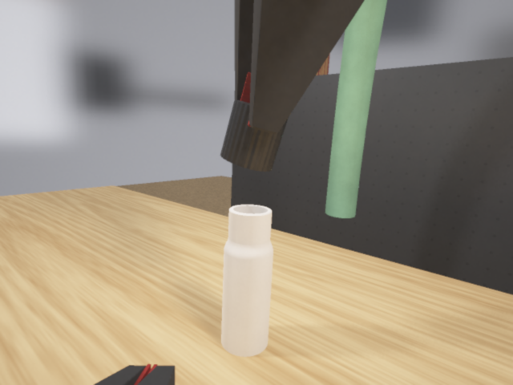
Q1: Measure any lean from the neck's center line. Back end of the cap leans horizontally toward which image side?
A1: Right

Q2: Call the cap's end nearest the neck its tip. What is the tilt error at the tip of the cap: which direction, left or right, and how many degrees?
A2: Left, 13°

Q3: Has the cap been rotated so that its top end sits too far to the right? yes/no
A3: yes

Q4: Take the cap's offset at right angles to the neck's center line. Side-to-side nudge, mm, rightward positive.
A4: 3 mm

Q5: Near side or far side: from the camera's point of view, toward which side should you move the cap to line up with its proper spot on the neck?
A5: Near side

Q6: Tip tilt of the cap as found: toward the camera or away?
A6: As found, the tip is tilted 8° away from the camera.

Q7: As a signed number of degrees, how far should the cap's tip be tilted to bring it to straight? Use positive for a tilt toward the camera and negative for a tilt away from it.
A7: +8°

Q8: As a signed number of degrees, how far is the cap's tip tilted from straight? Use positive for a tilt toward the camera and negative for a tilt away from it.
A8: -8°
